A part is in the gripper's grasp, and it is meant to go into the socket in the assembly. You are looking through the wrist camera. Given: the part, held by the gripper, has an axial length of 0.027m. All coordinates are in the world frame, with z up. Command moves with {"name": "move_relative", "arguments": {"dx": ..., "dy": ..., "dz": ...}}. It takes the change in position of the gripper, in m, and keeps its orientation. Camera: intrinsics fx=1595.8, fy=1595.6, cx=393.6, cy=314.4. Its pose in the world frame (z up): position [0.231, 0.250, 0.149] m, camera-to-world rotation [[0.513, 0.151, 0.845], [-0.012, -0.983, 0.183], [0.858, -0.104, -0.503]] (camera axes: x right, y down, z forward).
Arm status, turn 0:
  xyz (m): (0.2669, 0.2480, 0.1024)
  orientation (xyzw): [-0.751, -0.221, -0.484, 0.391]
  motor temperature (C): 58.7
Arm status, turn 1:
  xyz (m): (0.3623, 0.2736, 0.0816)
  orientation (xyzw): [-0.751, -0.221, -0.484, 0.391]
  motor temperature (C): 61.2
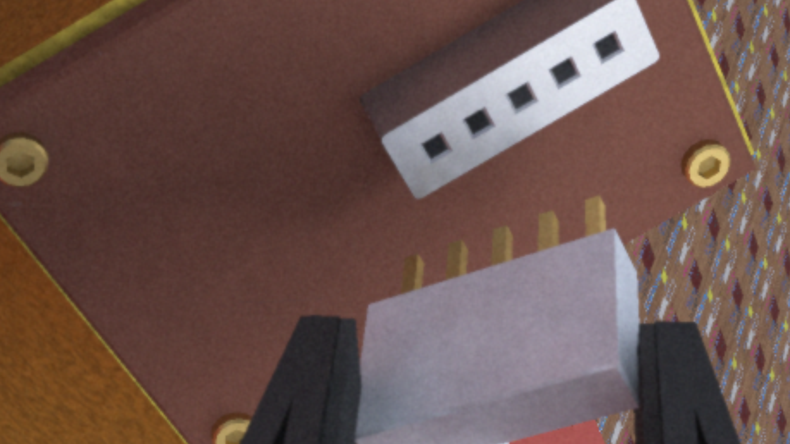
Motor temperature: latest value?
61.2 C
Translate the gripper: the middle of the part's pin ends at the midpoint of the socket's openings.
{"name": "move_relative", "arguments": {"dx": -0.0023, "dy": 0.0132, "dz": 0.0037}}
